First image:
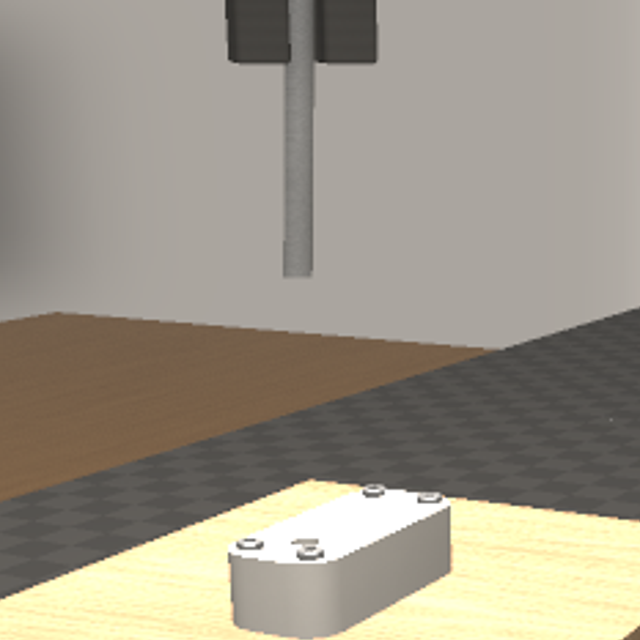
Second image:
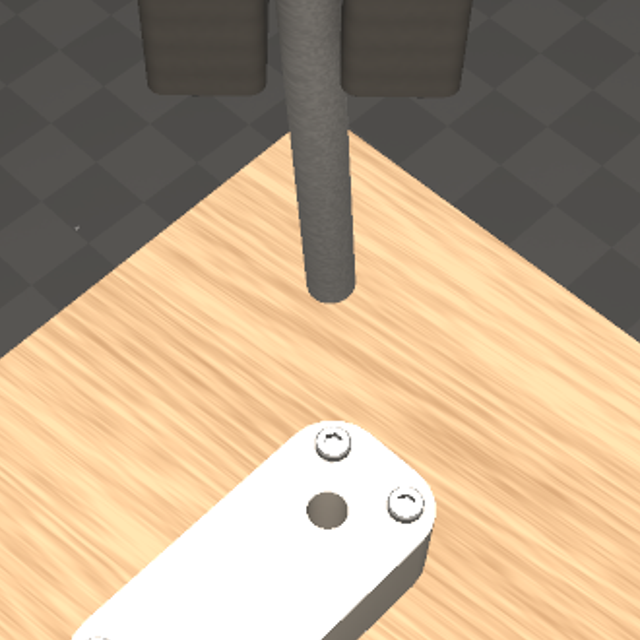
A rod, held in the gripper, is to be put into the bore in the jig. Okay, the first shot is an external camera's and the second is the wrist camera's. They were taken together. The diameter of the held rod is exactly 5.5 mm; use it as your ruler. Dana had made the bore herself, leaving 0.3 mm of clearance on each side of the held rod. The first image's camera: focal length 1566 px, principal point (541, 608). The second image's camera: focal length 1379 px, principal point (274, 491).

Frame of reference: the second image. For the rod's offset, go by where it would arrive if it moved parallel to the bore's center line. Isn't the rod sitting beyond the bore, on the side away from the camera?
Yes

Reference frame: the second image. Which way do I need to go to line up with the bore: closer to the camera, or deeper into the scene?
Closer to the camera.

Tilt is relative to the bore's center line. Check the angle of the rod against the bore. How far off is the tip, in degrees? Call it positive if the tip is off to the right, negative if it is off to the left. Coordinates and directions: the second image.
+4°

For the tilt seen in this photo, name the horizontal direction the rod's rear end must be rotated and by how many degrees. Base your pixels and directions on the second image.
Right, 4°

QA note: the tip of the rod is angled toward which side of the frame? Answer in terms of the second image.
Right

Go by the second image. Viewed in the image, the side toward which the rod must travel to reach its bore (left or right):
Right

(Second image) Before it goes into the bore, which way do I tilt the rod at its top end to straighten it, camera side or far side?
Far side

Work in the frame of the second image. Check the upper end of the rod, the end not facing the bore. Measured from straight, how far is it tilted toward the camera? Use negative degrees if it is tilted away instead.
4°

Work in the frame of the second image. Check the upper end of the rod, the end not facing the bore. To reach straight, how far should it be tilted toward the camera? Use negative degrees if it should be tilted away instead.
-4°
